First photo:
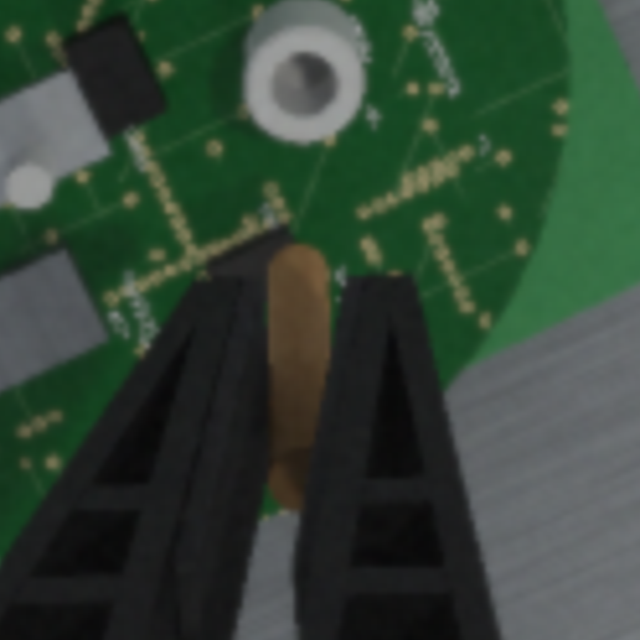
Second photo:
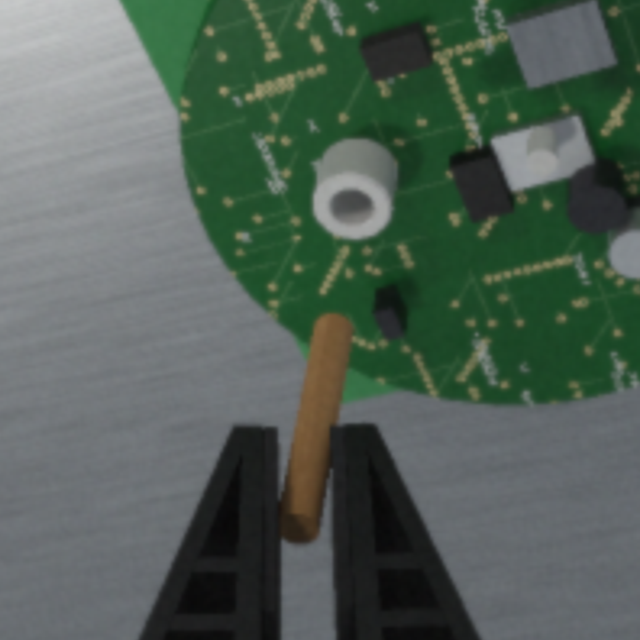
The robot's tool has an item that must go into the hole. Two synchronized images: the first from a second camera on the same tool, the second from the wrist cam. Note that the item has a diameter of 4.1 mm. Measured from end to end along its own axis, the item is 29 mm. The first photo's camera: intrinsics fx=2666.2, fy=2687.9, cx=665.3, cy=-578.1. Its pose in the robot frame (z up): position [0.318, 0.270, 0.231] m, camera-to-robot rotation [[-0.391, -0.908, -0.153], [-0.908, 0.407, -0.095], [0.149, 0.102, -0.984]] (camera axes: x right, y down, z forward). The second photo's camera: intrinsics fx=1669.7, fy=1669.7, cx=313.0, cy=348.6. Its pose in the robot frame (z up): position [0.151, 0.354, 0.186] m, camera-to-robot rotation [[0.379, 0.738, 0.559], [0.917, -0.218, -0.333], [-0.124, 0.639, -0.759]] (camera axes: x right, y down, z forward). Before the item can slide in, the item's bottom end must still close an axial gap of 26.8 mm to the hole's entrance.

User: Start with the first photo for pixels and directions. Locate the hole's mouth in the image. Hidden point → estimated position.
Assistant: [304, 85]
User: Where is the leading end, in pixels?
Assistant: [297, 273]
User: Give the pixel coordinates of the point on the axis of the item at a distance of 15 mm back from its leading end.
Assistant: [300, 371]
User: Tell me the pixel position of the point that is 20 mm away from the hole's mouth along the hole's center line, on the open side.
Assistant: [308, 183]
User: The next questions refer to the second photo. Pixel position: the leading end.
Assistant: [334, 328]
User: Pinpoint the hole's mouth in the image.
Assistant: [351, 208]
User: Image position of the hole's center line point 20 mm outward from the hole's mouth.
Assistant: [332, 314]
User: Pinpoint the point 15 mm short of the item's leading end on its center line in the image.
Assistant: [316, 426]
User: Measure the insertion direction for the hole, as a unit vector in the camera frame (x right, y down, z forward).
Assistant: [0.12, -0.64, 0.76]
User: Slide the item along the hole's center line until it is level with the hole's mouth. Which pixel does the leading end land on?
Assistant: [360, 183]
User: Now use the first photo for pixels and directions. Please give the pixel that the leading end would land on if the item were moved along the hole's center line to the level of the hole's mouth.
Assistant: [293, 131]
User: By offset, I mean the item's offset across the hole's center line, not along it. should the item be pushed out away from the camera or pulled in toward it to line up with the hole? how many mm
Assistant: pulled in toward the camera, 3.6 mm
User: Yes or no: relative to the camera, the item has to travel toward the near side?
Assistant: Yes
